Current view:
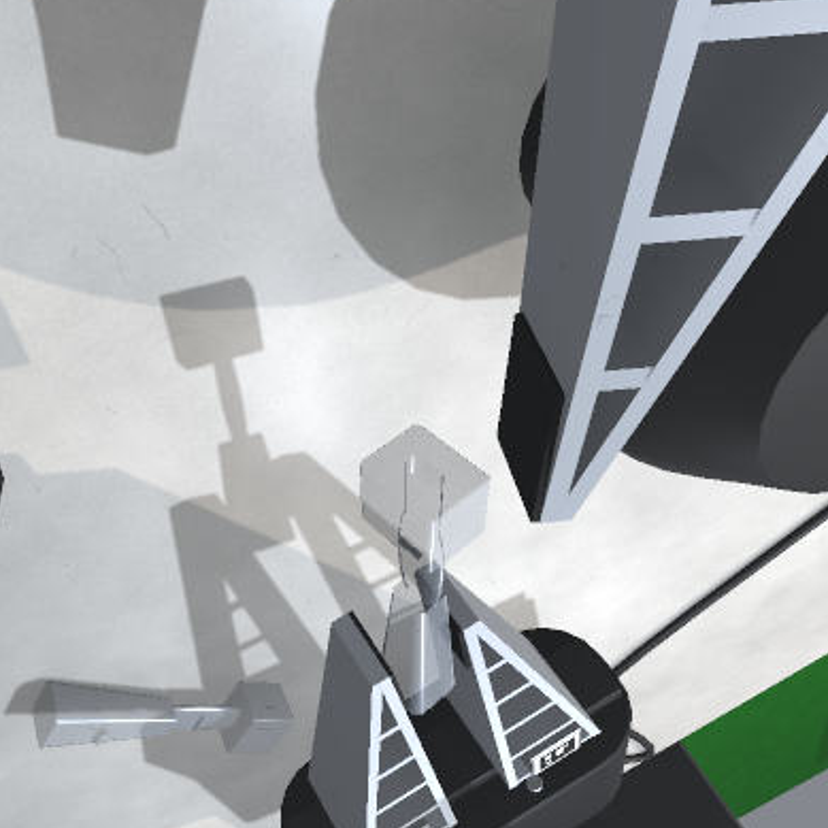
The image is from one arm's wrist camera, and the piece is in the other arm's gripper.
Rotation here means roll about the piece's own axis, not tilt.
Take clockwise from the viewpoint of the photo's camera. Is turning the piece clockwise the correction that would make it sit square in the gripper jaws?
Yes
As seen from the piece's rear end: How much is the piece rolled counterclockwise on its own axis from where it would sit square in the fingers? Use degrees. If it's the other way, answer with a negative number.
-12.1
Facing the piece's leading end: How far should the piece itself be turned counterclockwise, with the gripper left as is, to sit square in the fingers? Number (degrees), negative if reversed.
-12.1
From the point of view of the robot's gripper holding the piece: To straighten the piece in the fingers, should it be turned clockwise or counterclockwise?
Counterclockwise
